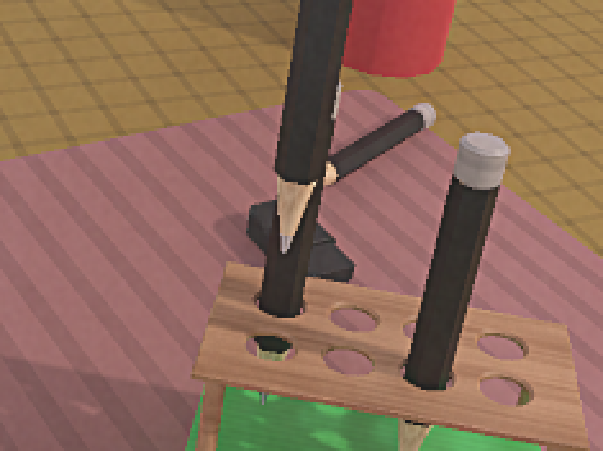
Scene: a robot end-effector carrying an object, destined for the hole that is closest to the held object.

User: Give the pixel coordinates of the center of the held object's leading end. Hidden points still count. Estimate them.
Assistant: (283, 251)
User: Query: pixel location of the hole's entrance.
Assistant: (271, 343)
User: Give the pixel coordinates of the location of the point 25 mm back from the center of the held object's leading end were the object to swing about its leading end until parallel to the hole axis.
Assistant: (300, 155)
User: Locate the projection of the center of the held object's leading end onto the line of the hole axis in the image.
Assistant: (287, 251)
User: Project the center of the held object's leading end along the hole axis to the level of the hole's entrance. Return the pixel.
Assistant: (267, 343)
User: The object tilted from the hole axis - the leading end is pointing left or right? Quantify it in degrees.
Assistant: 0.1° right
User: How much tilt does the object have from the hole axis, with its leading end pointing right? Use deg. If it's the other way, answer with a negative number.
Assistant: 0.1
